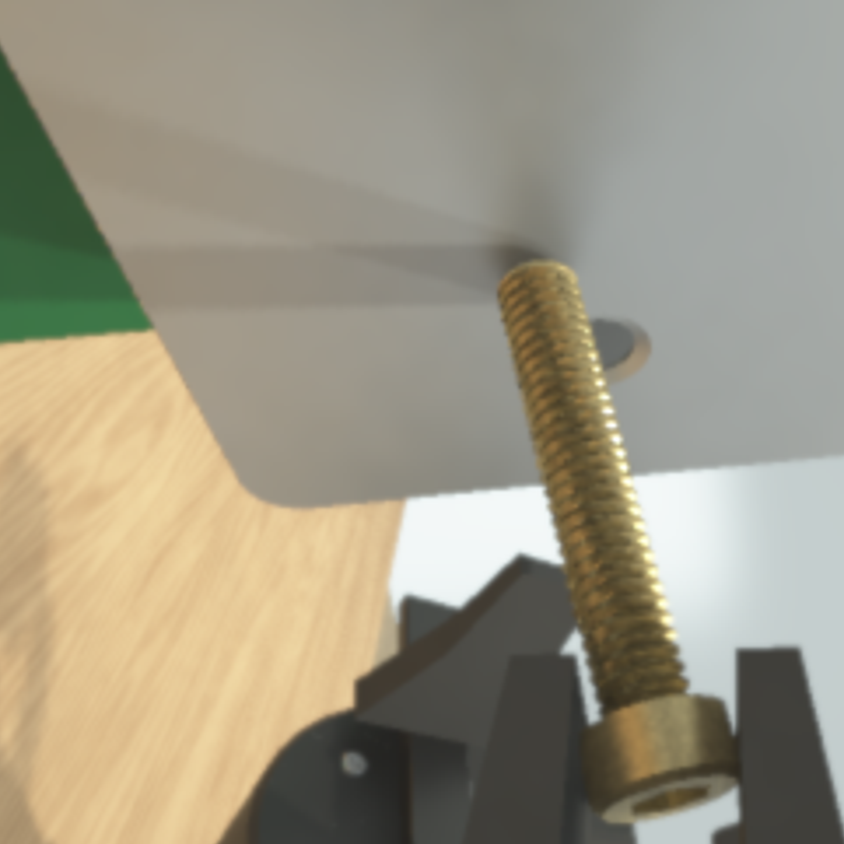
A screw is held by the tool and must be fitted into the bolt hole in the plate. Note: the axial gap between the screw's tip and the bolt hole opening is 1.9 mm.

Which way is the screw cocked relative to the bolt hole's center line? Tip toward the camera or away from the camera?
toward
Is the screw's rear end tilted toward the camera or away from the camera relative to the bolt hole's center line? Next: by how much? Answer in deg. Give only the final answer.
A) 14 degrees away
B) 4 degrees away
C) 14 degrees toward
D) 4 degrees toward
B
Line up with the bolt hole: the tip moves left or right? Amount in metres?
right, 0.006 m
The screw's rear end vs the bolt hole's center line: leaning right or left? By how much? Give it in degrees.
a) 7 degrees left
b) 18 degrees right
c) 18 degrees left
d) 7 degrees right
d
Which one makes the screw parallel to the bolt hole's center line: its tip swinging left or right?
right
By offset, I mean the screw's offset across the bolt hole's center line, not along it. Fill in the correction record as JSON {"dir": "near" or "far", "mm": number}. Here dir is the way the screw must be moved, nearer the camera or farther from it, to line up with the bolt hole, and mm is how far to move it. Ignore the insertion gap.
{"dir": "far", "mm": 15}
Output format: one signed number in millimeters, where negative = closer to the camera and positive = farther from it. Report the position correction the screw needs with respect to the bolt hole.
15
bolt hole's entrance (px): (597, 352)
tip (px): (536, 286)
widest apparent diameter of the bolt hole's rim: 78 px
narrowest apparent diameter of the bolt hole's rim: 51 px
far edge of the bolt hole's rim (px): (599, 377)
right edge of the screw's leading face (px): (576, 278)
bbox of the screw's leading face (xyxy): [496, 258, 576, 313]
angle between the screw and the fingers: 21 degrees
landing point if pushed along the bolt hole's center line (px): (535, 275)
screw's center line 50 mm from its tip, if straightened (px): (579, 671)
